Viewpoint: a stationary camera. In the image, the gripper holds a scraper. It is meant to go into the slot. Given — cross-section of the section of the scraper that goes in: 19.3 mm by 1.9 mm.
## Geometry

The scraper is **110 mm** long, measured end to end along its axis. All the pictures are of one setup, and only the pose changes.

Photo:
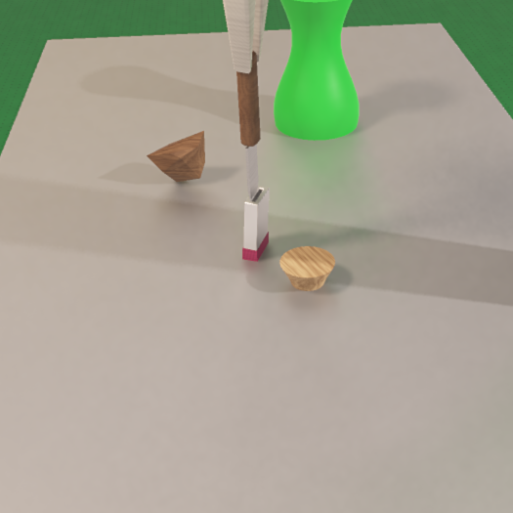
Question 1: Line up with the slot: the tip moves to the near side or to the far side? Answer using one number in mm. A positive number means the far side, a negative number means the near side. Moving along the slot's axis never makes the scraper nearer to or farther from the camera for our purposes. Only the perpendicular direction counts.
5.0
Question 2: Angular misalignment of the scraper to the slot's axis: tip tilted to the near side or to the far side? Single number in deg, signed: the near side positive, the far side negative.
3
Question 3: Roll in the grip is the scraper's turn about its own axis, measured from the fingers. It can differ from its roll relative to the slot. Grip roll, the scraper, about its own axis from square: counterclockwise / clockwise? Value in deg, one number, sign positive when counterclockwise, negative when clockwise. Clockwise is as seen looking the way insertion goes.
0
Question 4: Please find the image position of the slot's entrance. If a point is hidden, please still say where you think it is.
[257, 194]

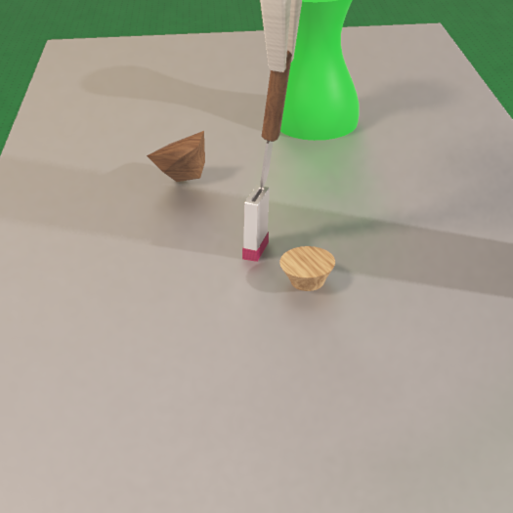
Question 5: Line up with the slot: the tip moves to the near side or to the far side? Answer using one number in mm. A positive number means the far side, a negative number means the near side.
-12.2
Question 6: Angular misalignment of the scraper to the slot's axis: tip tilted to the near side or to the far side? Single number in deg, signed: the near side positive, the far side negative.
-3
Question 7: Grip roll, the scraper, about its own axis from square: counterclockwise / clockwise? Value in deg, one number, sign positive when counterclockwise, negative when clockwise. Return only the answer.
4
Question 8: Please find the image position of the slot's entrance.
[257, 194]

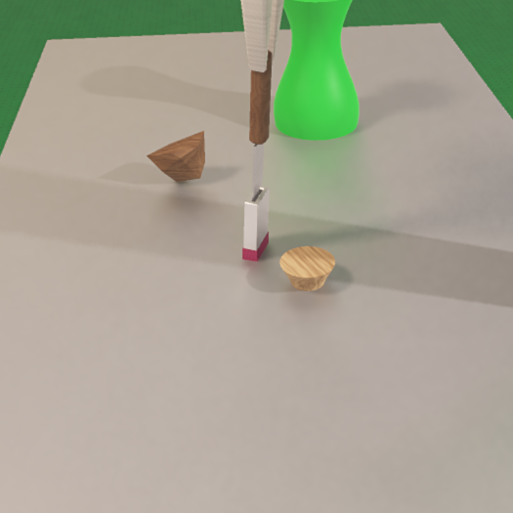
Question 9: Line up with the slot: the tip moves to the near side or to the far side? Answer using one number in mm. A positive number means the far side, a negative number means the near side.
0.0
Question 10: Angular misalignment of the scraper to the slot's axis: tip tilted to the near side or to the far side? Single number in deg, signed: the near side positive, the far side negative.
0
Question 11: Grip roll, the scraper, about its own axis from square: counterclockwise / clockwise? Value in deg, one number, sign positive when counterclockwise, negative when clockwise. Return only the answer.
0
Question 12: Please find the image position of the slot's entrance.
[257, 194]

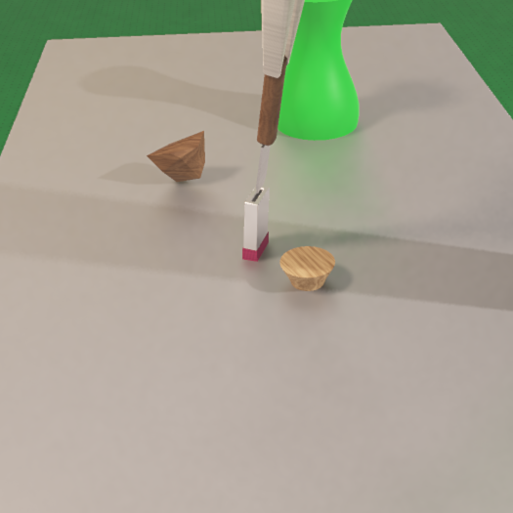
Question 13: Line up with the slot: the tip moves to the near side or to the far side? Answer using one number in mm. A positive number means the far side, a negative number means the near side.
0.9
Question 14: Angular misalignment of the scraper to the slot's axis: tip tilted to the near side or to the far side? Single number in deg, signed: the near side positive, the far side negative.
-6
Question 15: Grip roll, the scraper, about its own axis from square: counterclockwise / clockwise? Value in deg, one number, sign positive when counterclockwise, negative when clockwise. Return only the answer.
0
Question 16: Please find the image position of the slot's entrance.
[257, 194]

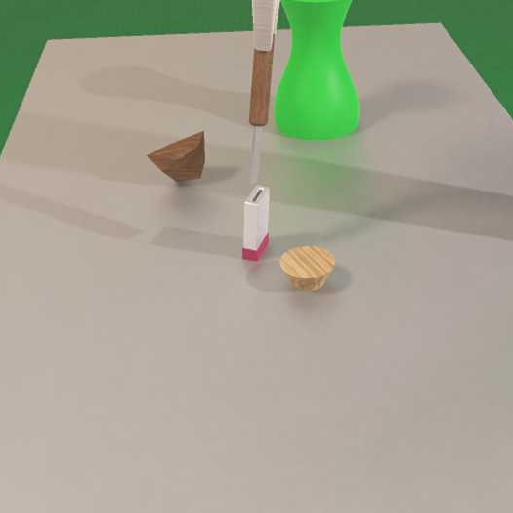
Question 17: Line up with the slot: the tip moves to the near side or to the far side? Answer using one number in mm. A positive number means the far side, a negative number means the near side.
4.6
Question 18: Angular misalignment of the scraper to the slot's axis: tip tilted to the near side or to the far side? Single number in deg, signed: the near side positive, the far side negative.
21
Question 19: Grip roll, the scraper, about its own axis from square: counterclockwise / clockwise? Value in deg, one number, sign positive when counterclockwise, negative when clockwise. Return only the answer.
-8
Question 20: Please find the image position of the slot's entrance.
[257, 194]

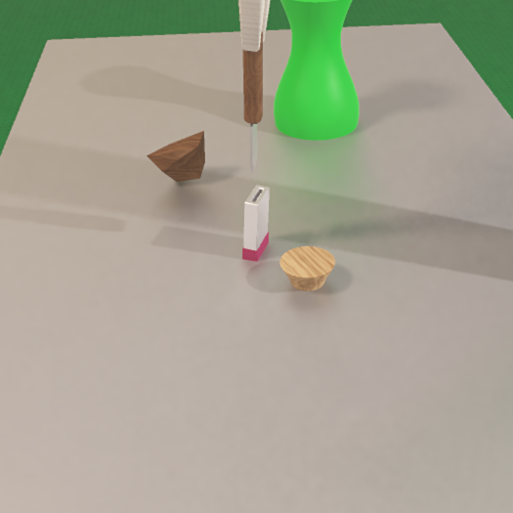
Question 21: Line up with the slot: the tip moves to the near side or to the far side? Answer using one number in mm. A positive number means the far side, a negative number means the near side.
-6.4
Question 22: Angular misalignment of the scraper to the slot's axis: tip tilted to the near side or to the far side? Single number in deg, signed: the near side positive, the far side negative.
-6
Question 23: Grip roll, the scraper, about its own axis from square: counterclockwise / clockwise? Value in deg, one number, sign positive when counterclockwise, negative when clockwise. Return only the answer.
0
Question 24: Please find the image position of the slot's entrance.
[257, 194]

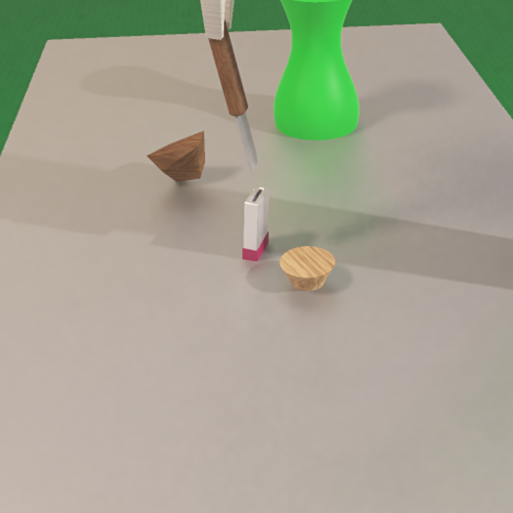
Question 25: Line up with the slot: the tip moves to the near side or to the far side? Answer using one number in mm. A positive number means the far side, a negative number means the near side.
2.3
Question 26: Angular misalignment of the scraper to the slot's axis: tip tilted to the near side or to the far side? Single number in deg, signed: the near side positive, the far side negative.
8
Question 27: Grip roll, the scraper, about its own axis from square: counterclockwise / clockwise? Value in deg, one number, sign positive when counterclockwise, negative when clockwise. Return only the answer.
0
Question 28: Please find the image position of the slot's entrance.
[257, 194]

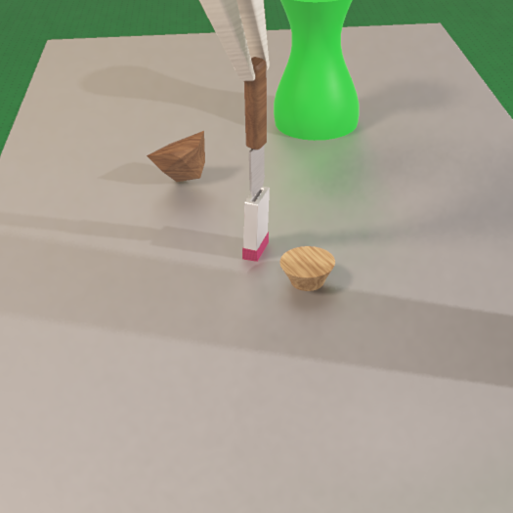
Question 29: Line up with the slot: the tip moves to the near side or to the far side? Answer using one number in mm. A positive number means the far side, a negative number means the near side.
-0.1
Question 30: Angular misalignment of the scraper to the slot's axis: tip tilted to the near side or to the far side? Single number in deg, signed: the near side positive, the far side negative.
-7
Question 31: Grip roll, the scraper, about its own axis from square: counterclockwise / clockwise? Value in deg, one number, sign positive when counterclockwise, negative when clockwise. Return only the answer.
1
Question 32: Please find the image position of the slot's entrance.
[257, 194]
